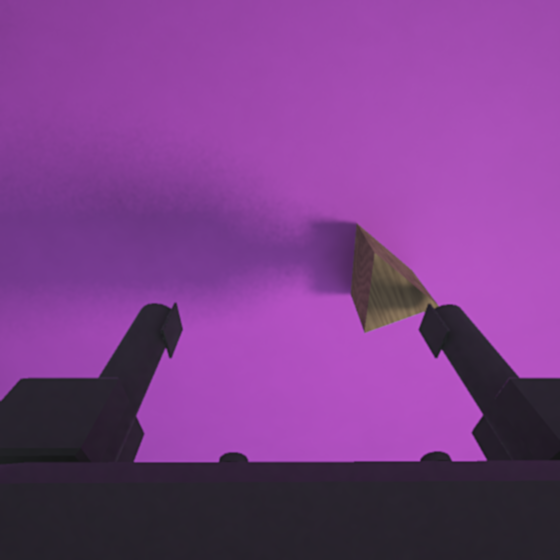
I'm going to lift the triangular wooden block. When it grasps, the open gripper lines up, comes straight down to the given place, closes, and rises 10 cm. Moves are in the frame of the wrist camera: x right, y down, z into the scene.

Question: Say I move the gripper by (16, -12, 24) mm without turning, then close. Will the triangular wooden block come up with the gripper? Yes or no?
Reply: Yes

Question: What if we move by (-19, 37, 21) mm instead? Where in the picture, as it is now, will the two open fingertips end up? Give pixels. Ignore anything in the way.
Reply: (154, 392) and (358, 392)

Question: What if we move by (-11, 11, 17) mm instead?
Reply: (167, 336) and (377, 336)

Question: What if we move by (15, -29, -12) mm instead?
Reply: (211, 236) and (483, 237)

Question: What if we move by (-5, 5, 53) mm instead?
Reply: (203, 313) and (366, 313)

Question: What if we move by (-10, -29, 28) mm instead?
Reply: (179, 249) and (372, 250)

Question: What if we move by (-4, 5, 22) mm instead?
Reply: (188, 321) and (389, 322)
